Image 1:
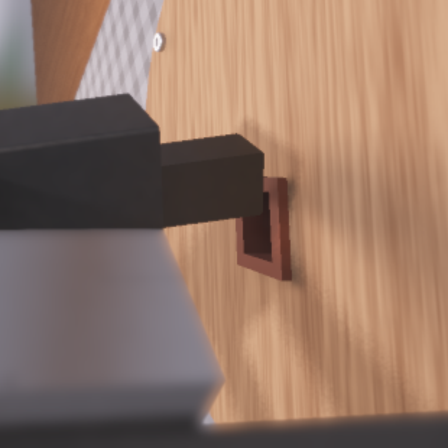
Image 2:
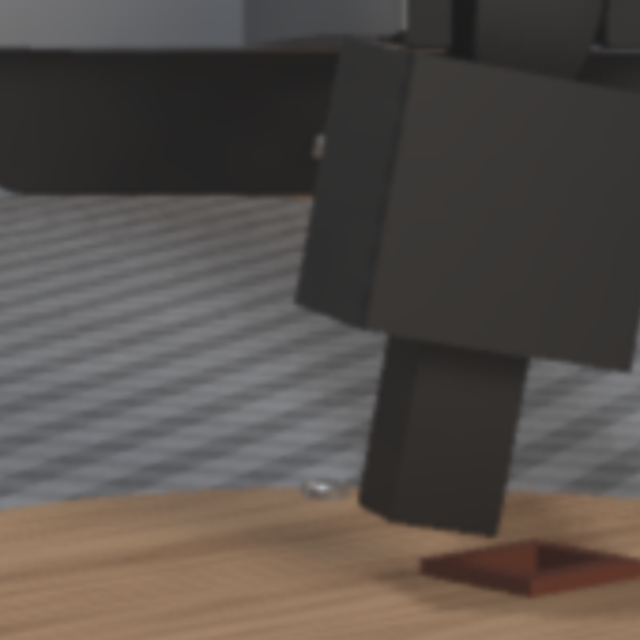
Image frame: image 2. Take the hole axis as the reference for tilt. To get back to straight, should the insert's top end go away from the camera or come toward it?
Toward
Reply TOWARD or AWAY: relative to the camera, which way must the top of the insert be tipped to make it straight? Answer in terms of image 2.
TOWARD
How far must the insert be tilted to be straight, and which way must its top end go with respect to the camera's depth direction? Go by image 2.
2.6 degrees, top end toward the camera
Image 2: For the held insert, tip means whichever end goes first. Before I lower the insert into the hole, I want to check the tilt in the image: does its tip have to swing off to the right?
Yes
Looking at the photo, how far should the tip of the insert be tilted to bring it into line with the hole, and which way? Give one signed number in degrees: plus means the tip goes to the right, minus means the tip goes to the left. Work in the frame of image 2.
9.9°
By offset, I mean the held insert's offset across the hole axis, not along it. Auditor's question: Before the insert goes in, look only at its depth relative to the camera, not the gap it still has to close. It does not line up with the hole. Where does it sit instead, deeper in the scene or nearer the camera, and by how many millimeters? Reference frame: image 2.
Nearer the camera, 3.9 mm
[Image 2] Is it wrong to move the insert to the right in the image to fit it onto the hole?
No
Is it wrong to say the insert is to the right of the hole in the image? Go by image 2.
Yes
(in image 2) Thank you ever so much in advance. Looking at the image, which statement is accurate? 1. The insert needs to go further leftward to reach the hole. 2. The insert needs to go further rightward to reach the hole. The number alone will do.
2
